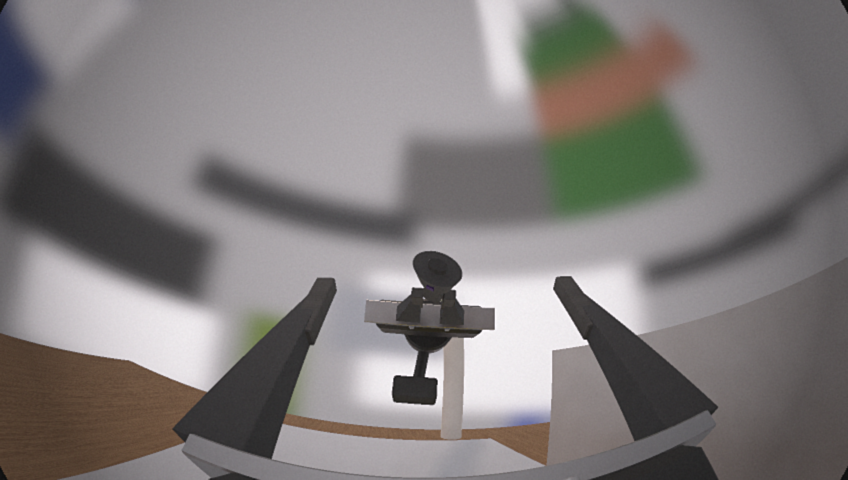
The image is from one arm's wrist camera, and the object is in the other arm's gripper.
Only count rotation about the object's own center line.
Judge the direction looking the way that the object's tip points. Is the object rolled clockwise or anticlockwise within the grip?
Anticlockwise
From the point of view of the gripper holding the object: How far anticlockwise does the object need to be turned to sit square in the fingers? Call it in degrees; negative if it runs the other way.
-20
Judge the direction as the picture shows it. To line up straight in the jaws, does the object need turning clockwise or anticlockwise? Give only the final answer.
Anticlockwise
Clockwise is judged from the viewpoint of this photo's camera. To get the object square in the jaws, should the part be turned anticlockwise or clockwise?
Anticlockwise
